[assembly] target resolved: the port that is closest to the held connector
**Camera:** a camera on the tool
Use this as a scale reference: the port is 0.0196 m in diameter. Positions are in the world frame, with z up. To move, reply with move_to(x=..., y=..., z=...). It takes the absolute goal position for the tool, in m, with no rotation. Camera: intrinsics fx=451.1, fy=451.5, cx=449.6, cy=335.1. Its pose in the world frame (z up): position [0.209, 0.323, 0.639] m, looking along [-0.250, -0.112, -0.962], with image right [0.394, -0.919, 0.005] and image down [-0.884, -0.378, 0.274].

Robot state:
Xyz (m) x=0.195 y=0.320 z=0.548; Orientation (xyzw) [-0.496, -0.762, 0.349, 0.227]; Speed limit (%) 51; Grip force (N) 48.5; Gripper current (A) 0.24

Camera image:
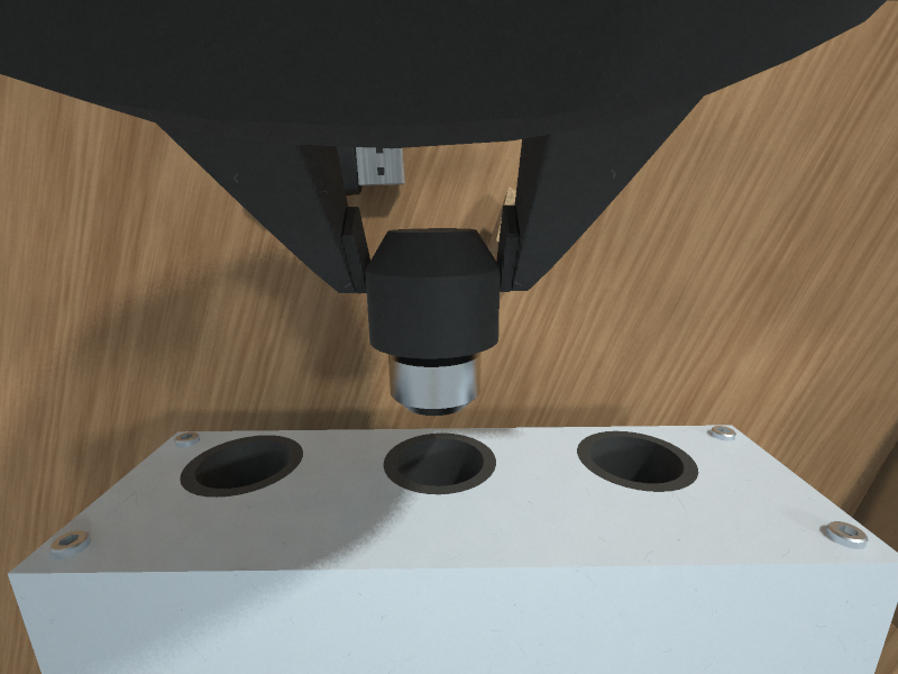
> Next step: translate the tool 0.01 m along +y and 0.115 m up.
move_to(x=0.195, y=0.330, z=0.663)
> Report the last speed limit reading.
51%
